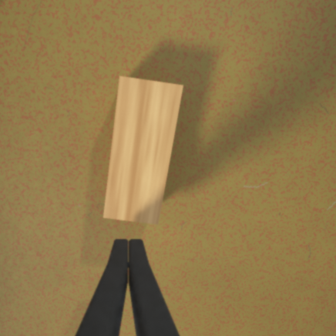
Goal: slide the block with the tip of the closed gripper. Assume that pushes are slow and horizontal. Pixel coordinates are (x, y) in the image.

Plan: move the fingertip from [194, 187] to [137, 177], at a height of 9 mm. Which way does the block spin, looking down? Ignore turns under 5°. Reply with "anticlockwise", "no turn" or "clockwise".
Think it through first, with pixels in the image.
In the image, it goes mostly left.
The center of mass is at [139, 153].
The push's line passes below the center of mass.
Pushing left, below the center of mass, turns it clockwise.
Answer: clockwise
